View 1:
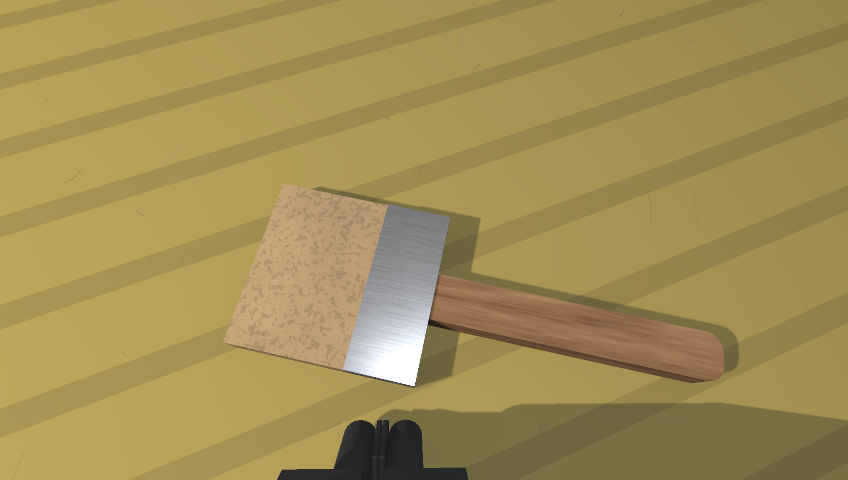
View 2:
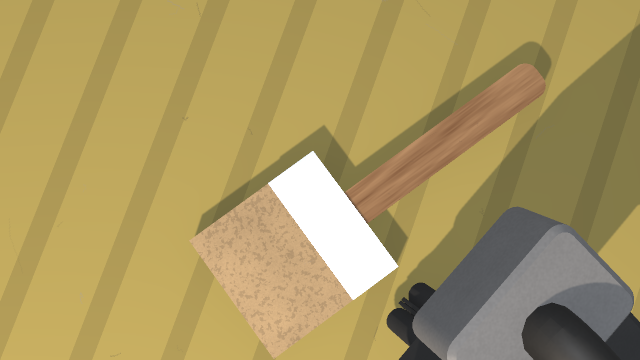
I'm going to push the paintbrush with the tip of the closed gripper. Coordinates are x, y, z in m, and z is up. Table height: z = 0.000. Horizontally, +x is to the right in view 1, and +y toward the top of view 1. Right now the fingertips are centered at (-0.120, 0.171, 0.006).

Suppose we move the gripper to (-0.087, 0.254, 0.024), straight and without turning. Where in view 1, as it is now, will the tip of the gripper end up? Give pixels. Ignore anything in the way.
(475, 212)

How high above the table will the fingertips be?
0.024 m

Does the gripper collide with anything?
Yes.
